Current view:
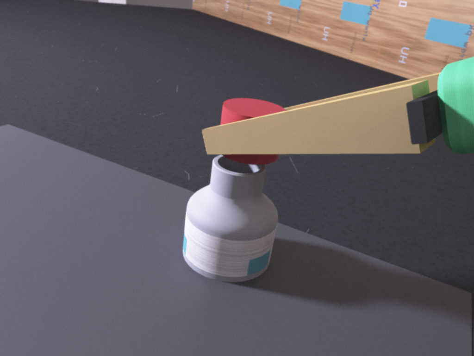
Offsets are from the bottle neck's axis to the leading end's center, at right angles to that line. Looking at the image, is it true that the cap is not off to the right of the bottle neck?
No
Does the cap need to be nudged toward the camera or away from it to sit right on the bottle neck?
Toward it
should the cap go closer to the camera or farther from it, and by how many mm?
closer to the camera, 3 mm
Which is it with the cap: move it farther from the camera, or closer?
Move it closer to the camera, 3 mm.
